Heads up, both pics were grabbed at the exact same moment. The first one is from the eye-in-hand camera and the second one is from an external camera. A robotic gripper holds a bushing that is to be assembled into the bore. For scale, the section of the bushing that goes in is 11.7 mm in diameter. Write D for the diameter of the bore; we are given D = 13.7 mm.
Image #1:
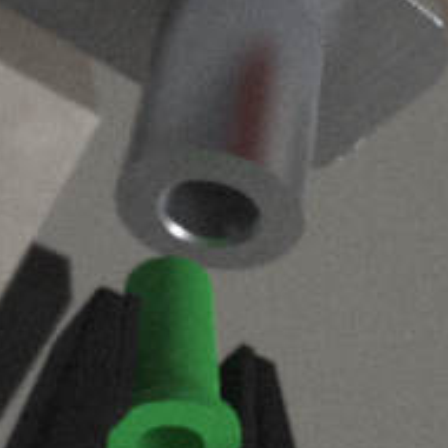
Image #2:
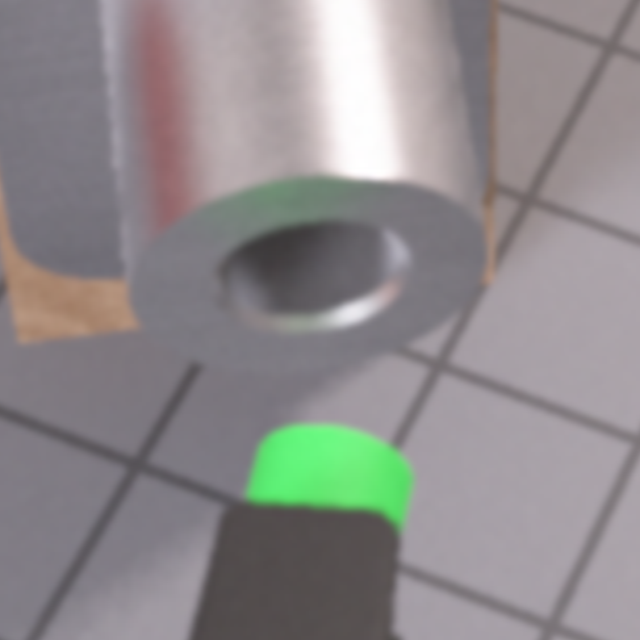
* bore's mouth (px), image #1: (209, 215)
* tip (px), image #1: (168, 289)
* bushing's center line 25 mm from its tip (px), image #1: (170, 438)
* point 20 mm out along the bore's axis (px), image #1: (186, 334)
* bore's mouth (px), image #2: (311, 277)
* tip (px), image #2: (336, 468)
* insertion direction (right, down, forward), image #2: [-0.21, -0.77, 0.60]
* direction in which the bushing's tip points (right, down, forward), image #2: [0.11, -0.75, 0.65]
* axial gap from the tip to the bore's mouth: 14.7 mm
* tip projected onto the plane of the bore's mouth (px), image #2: (314, 303)
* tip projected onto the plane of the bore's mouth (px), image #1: (186, 204)

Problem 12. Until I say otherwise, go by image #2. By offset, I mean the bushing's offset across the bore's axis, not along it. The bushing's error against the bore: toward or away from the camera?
Away

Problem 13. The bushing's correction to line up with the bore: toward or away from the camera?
Toward

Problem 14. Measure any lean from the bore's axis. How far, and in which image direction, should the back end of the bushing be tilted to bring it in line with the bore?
18° to the right

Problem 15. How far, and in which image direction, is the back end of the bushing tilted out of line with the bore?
18° to the left
